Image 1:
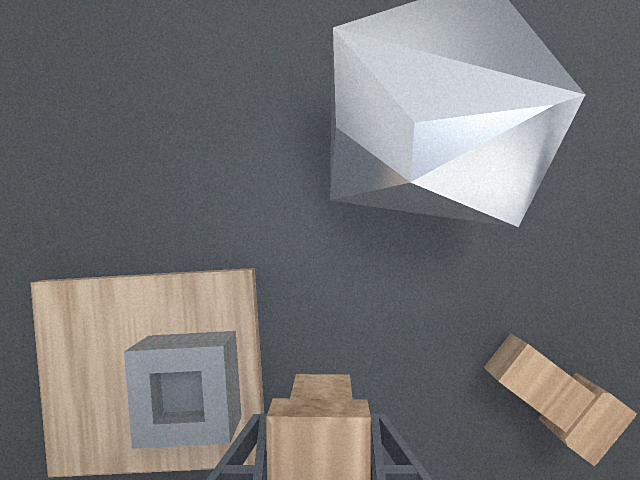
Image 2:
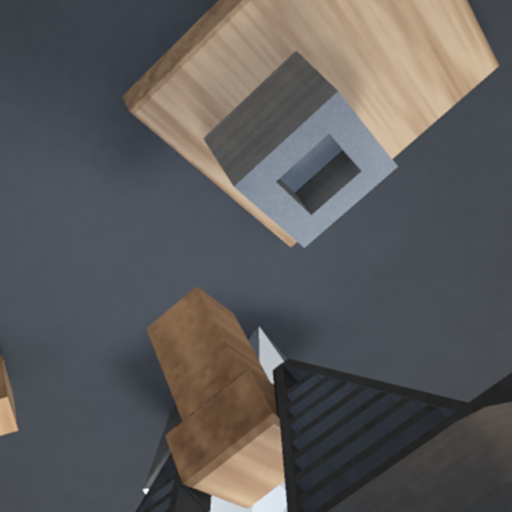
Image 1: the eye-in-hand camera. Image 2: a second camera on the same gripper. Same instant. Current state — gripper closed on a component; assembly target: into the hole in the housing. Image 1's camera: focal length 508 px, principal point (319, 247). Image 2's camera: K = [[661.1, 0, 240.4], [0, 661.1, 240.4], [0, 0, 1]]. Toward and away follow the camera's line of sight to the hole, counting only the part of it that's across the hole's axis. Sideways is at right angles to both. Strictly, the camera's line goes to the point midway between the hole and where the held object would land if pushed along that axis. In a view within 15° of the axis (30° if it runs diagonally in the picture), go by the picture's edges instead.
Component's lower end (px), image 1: (322, 400)
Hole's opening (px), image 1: (177, 397)
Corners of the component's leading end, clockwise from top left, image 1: (296, 374), (349, 374), (349, 427), (296, 426)
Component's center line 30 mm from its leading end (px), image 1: (319, 455)
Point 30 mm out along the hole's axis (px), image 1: (135, 448)
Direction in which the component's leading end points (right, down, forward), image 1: [0.03, -0.05, 1.00]
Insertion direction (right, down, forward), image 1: [0.01, -0.06, 1.00]
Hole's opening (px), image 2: (319, 176)
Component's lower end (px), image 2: (191, 321)
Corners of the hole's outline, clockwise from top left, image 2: (275, 181), (329, 133), (361, 171), (311, 215)
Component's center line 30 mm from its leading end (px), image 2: (246, 439)
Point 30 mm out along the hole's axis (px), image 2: (397, 270)
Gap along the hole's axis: 7.1 mm
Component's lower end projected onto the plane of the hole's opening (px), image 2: (181, 298)
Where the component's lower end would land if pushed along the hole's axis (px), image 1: (323, 391)

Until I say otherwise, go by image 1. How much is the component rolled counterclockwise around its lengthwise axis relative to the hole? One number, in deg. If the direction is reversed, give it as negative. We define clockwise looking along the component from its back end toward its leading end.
-3

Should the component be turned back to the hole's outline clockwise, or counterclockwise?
counterclockwise

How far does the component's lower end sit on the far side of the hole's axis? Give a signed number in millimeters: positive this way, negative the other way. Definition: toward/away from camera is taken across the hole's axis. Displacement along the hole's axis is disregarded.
-17.4

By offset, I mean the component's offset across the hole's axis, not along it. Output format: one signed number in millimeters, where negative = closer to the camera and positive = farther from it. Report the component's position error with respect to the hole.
-17.4

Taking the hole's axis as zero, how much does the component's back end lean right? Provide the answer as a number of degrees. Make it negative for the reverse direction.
-1
